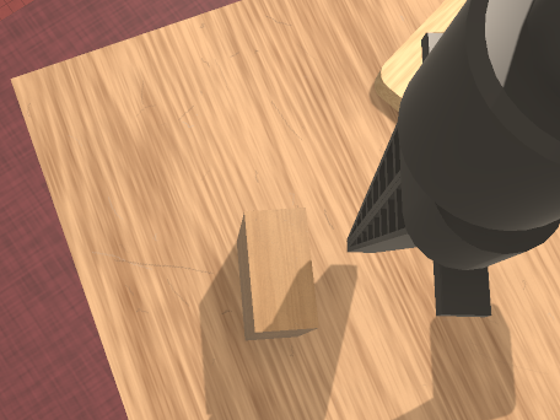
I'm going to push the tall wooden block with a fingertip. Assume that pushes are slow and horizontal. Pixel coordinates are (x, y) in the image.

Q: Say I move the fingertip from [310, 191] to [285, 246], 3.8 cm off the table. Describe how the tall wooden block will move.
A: It slides along with almost no turn.
